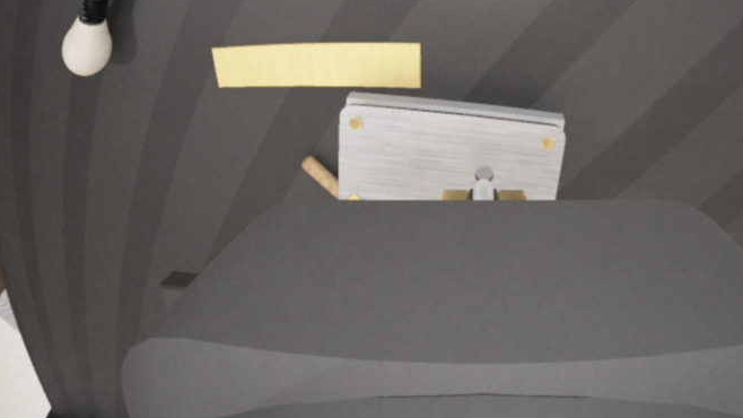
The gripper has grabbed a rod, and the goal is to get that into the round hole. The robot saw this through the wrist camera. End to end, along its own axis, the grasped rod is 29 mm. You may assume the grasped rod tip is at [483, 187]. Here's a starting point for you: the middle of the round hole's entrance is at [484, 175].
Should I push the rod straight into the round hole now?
Yes. It's lined up and straight, so push it straight in.
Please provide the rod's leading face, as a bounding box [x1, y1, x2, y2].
[475, 179, 492, 195]
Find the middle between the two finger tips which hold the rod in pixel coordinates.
[483, 217]
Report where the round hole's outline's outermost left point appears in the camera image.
[474, 175]
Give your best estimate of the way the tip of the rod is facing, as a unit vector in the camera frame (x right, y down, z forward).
[0.01, -0.35, 0.94]
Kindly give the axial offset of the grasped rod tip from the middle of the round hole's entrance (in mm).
11
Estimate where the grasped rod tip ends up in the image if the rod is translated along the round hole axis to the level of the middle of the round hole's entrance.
[483, 175]
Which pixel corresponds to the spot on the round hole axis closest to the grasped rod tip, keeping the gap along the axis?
[484, 187]
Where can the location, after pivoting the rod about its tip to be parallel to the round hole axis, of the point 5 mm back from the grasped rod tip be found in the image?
[483, 193]
